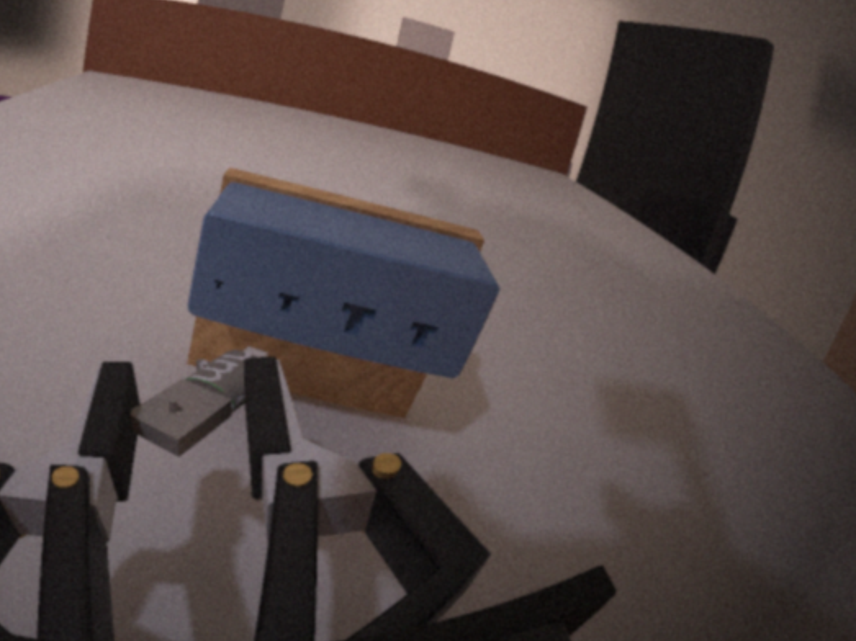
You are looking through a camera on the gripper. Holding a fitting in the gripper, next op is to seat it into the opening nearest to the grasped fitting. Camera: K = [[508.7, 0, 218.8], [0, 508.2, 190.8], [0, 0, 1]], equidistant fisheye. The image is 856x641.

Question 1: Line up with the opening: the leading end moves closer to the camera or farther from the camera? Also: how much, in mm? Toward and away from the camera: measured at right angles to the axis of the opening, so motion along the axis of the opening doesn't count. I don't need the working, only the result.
Closer, 2 mm

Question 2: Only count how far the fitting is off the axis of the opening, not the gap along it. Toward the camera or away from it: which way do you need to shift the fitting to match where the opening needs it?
Toward

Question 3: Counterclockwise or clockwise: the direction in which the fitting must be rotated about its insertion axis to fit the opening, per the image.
clockwise

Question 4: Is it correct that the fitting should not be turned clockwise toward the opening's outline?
No

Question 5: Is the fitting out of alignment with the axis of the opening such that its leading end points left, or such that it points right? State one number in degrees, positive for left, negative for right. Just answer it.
-24

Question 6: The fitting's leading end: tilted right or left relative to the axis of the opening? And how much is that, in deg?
Right, 24°

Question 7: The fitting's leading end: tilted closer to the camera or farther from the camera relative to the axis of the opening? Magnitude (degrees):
Farther, 1°
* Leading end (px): (258, 359)
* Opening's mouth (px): (287, 303)
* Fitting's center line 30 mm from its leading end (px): (182, 413)
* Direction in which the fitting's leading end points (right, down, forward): [0.60, -0.16, 0.79]
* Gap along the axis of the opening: 28 mm
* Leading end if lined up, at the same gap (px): (275, 356)
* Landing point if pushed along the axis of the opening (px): (273, 306)
